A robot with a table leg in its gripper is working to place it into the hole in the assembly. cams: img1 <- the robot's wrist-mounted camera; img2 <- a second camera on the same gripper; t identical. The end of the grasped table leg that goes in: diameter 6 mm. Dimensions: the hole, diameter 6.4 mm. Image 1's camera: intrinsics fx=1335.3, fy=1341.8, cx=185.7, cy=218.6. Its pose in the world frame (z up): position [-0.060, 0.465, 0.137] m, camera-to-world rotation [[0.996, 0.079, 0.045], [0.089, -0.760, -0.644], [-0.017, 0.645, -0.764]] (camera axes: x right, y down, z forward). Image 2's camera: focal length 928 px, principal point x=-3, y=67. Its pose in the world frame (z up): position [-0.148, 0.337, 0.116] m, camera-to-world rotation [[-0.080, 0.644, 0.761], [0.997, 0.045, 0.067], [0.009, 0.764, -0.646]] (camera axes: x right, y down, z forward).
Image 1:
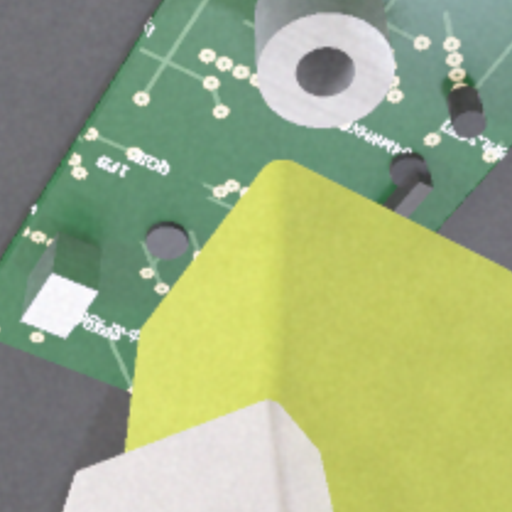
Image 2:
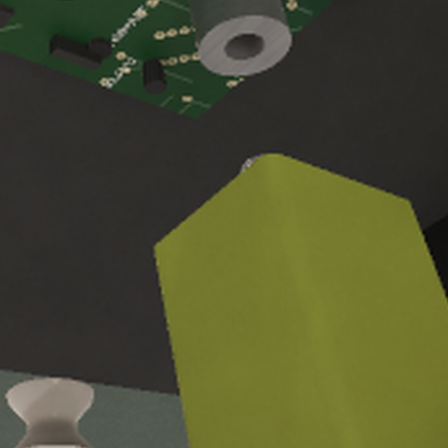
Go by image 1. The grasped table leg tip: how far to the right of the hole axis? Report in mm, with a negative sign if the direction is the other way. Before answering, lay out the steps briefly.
Tip at x=321, y=234, hole at x=325, y=72
Gap along the axis ≈ 24.0 mm
Pushed straight in, it lands at x=308, y=89
Its miss has a component of 18.9 px left
Scale that way ≈ 9.34 px/mm
Offset = 18.9 / 9.34 = 2.0 mm
Answer: -2.0

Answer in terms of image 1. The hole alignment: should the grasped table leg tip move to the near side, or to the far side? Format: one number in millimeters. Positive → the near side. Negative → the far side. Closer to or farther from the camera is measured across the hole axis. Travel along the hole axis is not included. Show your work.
Image 1: tip at x=321, y=234, hole at x=325, y=72
Image 2: tip at x=261, y=165, hole at x=244, y=47
Let g be the gap along the axis, d the offset away from image 1's camera, and s the offset to the right in image 1
s ≈ -2.0 mm
In image 1 it looks 15.1 mm out along the axis: 0.56 g + 0.83 d + 0.01 s = 15.1
In image 2 it looks 17.0 mm out along the axis: 0.77 g - 0.12 d + 0.63 s = 17.0
Solving: g = 24.0 mm, d = 2.0 mm
Answer: 2.0

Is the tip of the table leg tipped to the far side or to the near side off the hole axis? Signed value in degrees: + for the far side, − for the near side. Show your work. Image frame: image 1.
Tip at x=321, y=234
20 mm back along its center line: x=323, y=389
If it were straight, that would be at x=336, y=393
The difference has a component of 4.0 px to the near side
At about 8.23 px/mm, that's 4.0 / 8.23 = 0.5 mm
Its rear end leans asin(0.5 / 20) = 1° that way, so its tip points to the far side
Answer: 1
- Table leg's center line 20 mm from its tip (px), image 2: x=296, y=291
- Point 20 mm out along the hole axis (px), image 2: x=269, y=149
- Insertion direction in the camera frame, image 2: [-0.01, -0.76, 0.65]
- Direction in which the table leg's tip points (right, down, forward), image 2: [-0.03, -0.73, 0.69]
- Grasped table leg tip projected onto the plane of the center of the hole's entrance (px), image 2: x=232, y=40
